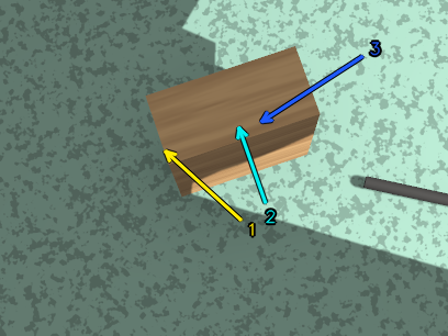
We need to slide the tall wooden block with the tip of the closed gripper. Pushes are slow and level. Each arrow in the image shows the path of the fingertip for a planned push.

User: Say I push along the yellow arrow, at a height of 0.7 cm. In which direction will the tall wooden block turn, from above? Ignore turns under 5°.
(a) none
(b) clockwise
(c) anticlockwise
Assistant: b
